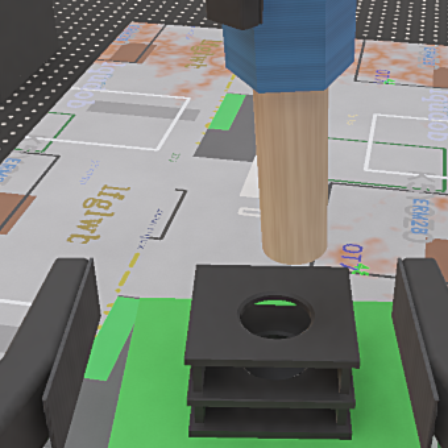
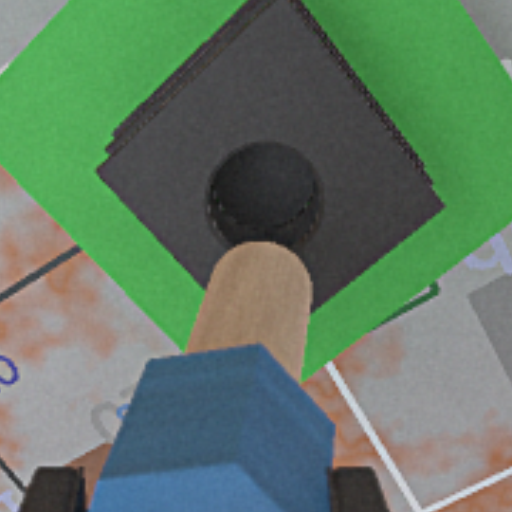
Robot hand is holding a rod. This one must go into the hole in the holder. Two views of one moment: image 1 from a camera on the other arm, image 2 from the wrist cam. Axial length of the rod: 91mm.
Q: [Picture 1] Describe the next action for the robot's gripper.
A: Swing the rod's tail end 3° right and 5° away from the camera, pivoting on its tip. Move the rod 5.1 mm left and 5.4 mm away from the camera. Then slide it straight in.
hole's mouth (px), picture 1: (275, 314)
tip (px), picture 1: (294, 244)
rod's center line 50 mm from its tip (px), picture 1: (290, 91)
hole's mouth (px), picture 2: (264, 203)
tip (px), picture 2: (260, 291)
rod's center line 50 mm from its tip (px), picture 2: (230, 414)
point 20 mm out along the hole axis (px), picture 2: (265, 234)
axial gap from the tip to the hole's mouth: 31.1 mm
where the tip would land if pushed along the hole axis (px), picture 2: (259, 238)
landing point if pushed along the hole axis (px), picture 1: (291, 324)
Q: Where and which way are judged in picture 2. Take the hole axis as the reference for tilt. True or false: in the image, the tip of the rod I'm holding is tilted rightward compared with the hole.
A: True
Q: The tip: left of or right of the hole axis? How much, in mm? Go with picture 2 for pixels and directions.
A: left, 1.2 mm
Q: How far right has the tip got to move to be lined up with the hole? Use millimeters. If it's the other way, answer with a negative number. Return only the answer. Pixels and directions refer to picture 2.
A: +1.2
